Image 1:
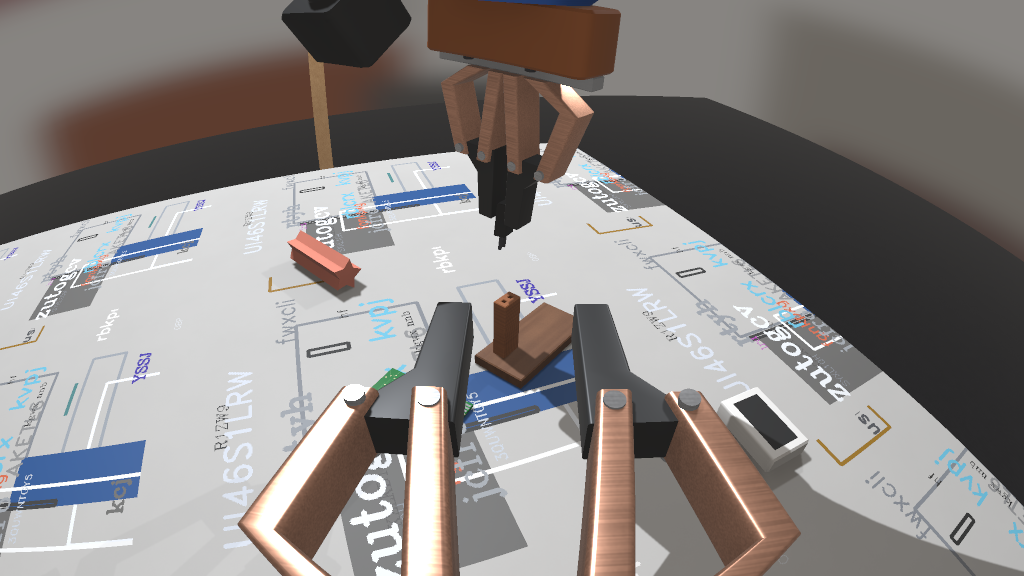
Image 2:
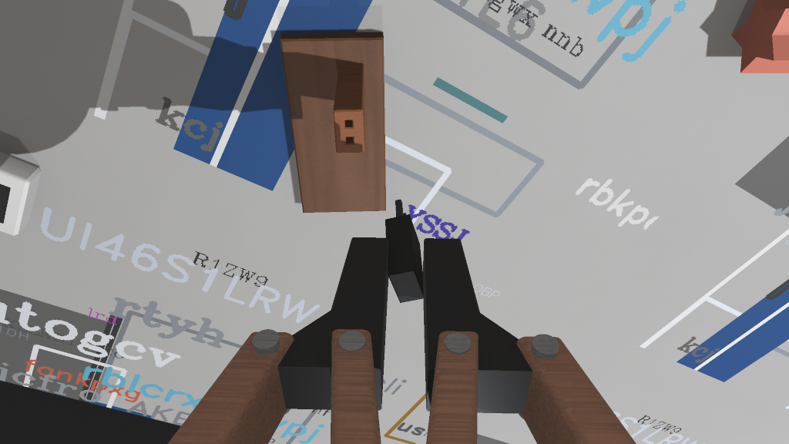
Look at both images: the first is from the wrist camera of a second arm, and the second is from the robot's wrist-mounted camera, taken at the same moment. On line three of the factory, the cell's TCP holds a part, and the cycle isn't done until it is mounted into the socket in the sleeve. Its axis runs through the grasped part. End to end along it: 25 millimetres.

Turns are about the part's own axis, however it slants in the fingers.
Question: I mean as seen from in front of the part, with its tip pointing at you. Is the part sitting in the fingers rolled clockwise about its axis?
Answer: Yes

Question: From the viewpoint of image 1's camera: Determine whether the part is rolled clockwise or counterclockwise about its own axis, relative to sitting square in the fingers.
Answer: Counterclockwise

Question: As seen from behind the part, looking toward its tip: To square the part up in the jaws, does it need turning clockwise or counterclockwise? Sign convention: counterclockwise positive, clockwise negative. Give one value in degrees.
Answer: -14
